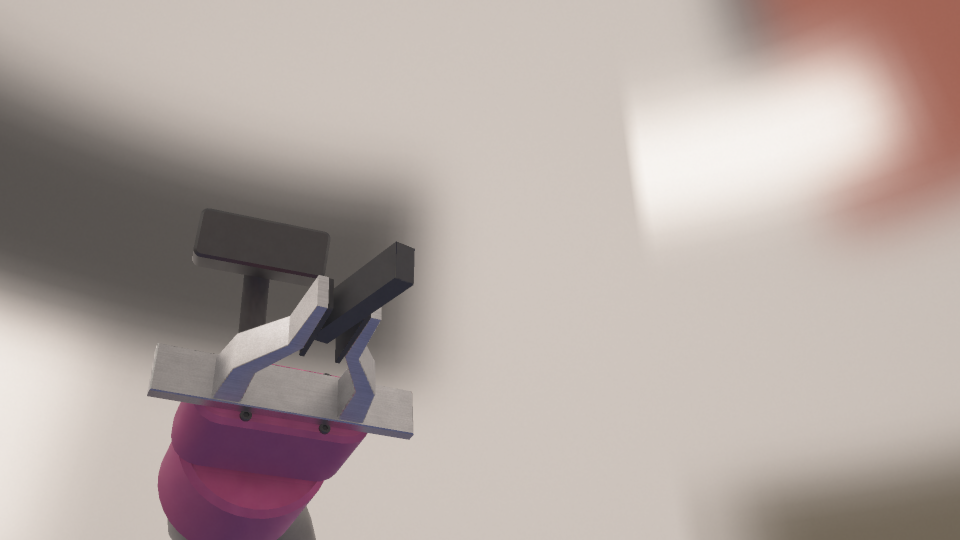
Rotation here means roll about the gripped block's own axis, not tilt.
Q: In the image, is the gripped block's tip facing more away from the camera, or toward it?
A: Toward
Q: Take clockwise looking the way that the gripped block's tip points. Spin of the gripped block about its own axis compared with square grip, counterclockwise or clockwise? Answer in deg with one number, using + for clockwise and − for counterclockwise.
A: 0
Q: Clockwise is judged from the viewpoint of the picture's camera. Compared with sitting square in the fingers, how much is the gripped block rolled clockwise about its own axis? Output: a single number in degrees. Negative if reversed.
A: 0
